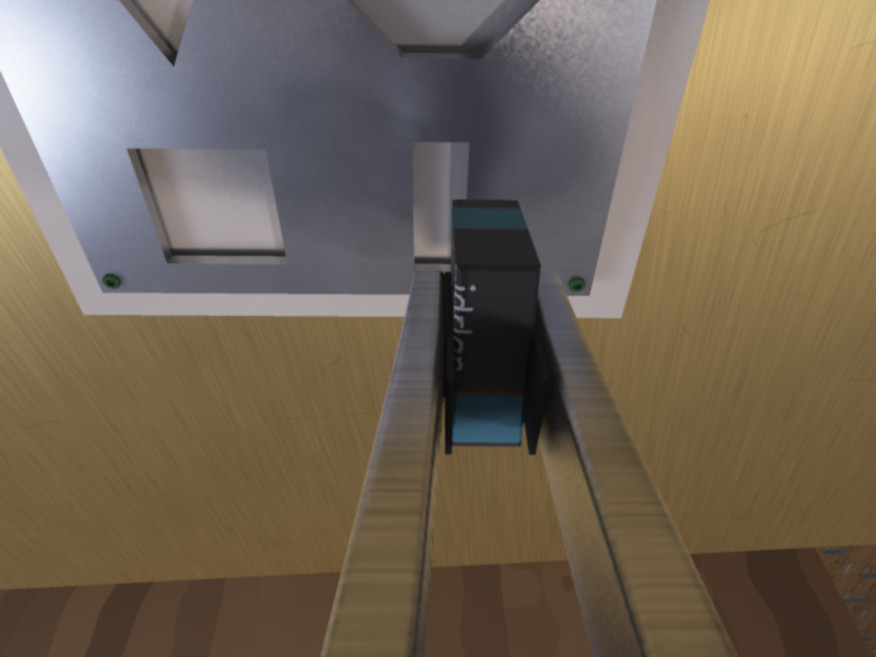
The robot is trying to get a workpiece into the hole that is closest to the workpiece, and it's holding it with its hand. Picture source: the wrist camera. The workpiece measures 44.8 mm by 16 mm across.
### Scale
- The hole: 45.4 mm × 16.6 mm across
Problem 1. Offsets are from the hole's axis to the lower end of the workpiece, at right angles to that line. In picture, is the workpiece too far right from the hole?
Yes
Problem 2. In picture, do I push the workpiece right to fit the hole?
No
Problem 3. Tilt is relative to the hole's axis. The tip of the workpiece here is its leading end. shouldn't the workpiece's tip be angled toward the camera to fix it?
yes
